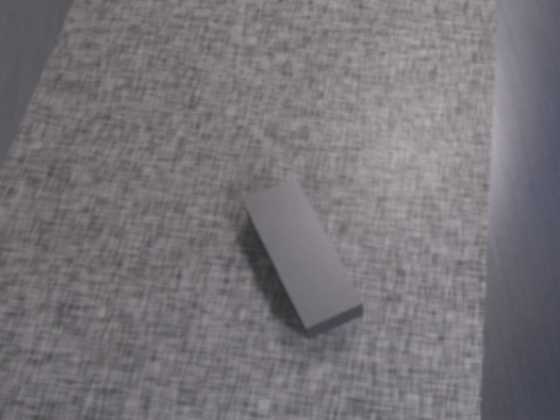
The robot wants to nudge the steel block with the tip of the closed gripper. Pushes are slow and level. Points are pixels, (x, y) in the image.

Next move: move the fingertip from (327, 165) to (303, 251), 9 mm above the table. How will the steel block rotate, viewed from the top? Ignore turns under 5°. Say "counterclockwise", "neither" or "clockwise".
counterclockwise
